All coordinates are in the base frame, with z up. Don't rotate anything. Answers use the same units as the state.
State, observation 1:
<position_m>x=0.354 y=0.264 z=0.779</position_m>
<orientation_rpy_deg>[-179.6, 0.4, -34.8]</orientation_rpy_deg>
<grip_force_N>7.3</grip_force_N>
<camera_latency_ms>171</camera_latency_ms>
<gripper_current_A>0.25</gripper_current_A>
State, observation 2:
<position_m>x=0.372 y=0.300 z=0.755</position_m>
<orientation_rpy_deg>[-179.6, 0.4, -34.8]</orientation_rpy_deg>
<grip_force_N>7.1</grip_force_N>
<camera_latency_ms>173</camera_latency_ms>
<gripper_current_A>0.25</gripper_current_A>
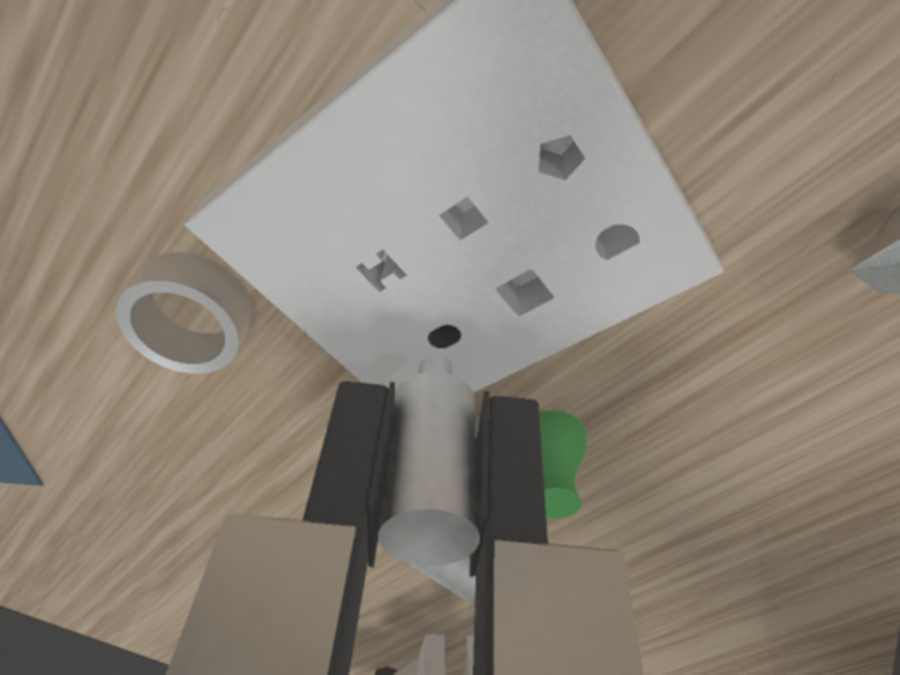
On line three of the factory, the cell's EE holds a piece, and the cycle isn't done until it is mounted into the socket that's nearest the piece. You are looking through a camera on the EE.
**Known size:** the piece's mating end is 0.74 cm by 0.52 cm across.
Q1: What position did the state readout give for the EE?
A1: x=0.372 y=0.300 z=0.755
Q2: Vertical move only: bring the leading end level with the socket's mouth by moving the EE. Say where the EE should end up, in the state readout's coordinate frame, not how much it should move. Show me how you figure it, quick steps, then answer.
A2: Now at x=0.372 y=0.300 z=0.755
Move by x=0.000 y=0.000 z=-0.011
x: 0.372 + 0.000 = 0.372
y: 0.300 + 0.000 = 0.300
z: 0.755 - 0.011 = 0.744
So: x=0.372 y=0.300 z=0.744
